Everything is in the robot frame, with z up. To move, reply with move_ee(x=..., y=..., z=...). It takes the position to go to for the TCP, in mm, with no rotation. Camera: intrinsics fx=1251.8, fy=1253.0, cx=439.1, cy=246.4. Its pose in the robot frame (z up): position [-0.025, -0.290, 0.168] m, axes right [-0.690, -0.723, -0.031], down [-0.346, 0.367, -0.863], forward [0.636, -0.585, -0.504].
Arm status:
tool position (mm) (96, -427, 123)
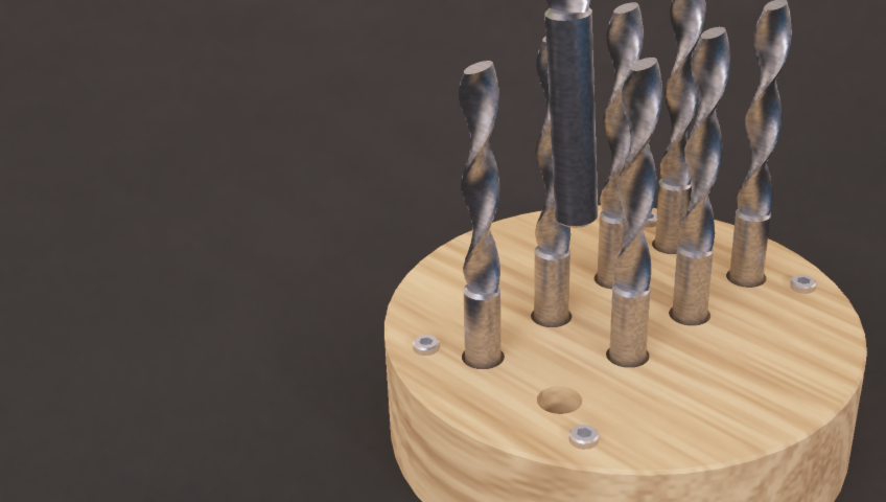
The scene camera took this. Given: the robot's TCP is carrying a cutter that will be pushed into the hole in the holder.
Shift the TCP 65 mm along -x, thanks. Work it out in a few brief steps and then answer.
Now at (96, -427, 123)
Move by (-65, 0, 0)
x: 96 - 65 = 31
y: -427 + 0 = -427
z: 123 + 0 = 123
So: move_ee(x=31, y=-427, z=123)
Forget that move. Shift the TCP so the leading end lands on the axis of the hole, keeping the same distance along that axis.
move_ee(x=101, y=-430, z=123)
